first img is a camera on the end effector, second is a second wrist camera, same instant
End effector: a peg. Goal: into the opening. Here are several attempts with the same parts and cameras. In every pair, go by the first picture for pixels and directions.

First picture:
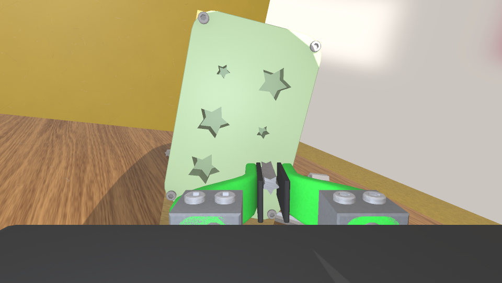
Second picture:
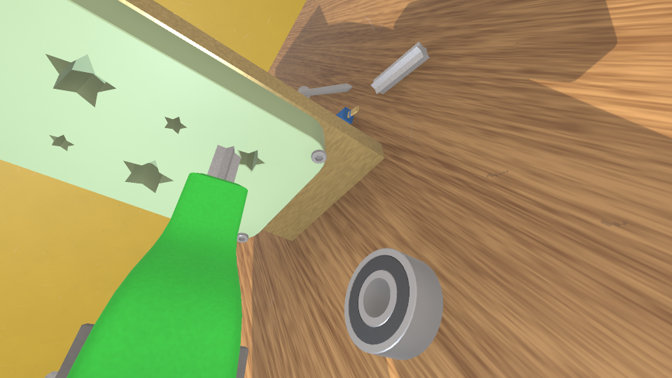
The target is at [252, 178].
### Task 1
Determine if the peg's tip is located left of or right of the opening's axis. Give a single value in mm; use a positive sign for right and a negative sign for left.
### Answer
+10

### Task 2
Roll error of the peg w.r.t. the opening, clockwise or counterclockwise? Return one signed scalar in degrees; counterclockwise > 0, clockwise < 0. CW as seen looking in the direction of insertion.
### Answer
-3

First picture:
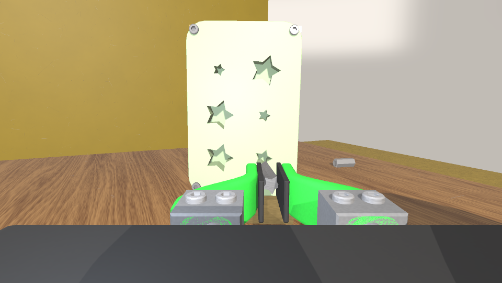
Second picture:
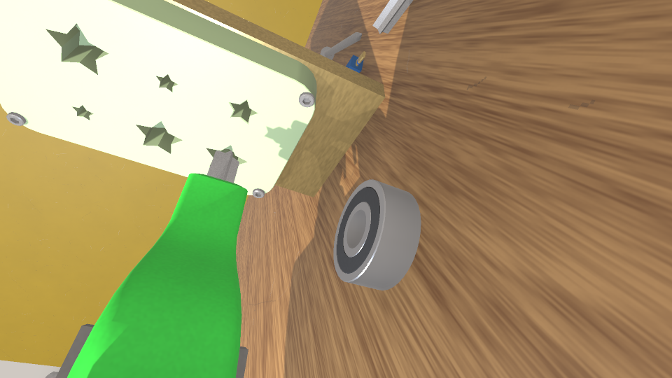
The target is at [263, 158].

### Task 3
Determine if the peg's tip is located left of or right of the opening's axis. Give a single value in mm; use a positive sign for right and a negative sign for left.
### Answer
-1

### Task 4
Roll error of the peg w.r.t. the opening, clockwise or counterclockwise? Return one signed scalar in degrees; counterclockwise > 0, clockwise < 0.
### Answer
-12

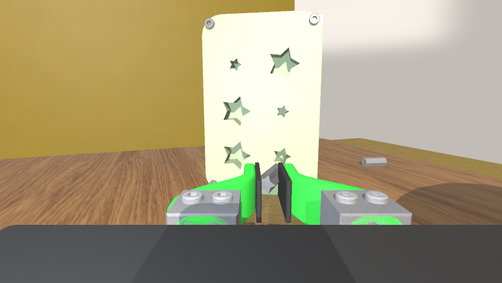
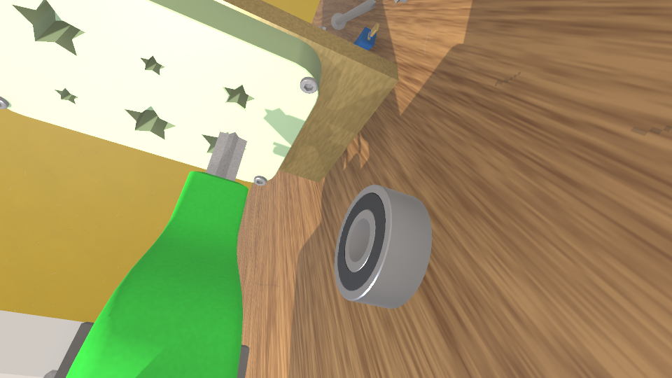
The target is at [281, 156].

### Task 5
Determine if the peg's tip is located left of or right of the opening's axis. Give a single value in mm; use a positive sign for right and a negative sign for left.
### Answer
+1

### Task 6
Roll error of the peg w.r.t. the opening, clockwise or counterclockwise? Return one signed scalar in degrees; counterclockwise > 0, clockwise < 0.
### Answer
0

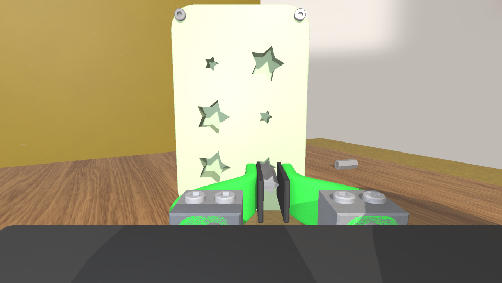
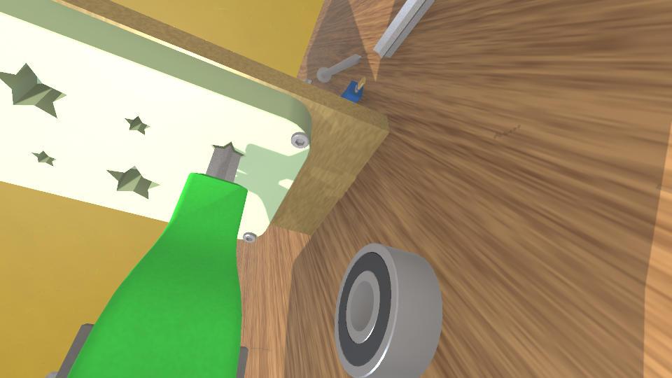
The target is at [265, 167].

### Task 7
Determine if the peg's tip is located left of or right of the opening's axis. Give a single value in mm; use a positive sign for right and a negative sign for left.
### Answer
0

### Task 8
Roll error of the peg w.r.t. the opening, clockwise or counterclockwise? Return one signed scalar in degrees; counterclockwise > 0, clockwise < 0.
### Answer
0
